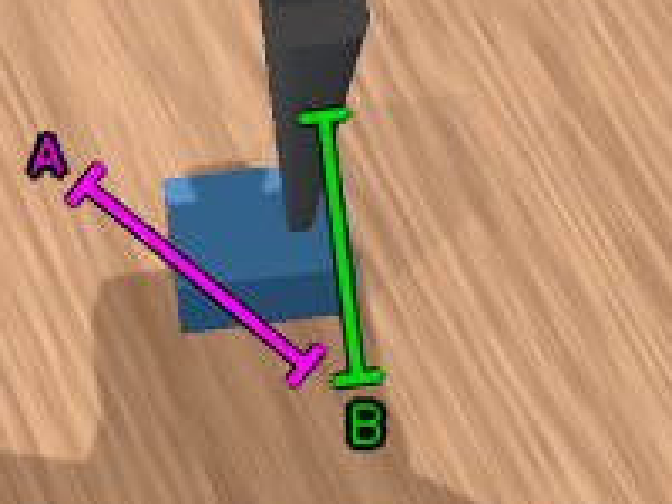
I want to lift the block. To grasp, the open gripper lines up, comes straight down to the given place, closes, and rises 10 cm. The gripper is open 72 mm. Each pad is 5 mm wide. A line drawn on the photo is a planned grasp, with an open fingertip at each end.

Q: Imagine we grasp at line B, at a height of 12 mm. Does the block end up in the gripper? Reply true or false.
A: true
